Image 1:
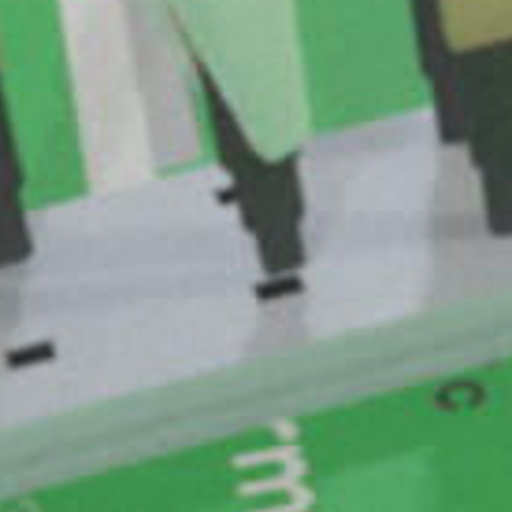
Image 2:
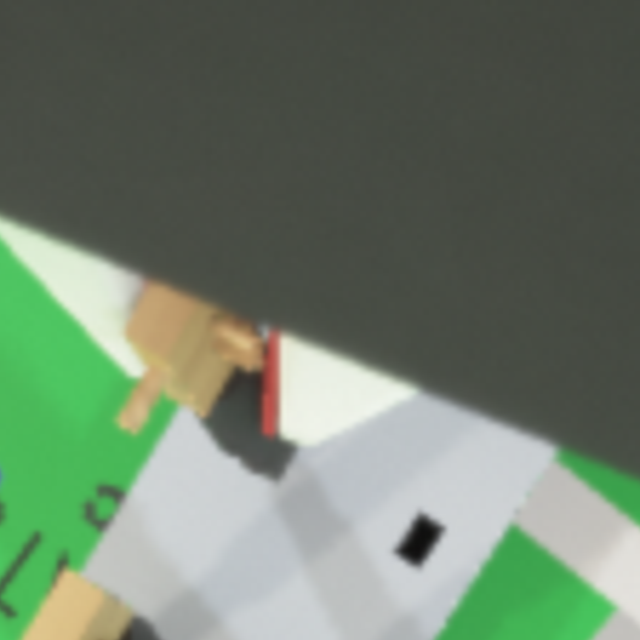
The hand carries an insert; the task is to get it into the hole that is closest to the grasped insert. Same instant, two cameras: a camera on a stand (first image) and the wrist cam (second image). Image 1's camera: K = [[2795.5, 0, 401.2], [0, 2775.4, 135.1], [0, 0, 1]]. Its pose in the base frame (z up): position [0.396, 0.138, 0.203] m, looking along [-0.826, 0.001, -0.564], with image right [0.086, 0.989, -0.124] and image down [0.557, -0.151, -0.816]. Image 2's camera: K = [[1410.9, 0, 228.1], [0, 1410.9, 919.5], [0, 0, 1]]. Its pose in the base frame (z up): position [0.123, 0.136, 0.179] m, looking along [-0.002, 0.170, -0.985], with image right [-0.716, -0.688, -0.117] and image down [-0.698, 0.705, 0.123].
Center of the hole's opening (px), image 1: (278, 287)
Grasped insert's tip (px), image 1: (283, 264)
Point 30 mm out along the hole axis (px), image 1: (234, 57)
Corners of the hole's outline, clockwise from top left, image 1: (251, 285), (298, 272), (306, 290), (259, 303)
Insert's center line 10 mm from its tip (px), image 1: (269, 196)
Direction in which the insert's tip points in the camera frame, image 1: [0.12, 0.74, 0.66]
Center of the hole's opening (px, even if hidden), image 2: (271, 444)
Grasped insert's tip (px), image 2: (277, 460)
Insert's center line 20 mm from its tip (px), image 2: (242, 399)
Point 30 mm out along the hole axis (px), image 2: (241, 372)
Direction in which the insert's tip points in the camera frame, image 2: [0.20, -0.04, 0.98]
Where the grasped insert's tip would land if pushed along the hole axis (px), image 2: (279, 463)
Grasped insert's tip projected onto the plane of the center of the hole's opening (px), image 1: (285, 275)
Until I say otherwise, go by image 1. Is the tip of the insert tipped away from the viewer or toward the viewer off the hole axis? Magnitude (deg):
7 degrees away
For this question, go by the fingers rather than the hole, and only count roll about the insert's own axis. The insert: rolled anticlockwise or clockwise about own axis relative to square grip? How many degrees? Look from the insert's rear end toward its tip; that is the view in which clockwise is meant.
Can't tell exactly from this view: probably between 28 degrees clockwise and 4 degrees anticlockwise. A closer look or another angle would help.
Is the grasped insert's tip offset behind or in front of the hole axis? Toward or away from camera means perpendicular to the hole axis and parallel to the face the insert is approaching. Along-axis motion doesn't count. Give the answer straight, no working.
Behind
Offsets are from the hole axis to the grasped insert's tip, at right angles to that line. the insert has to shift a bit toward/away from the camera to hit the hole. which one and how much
toward, 1.9 mm
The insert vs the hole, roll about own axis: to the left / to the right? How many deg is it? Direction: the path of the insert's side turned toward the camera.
Unclear from this view: somewhere between 18 degrees left and 14 degrees right. A closer look or another angle would help.
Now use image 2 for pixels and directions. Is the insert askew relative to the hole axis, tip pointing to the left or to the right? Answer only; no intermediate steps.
Right
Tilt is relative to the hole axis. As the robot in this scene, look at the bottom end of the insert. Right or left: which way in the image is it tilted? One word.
right
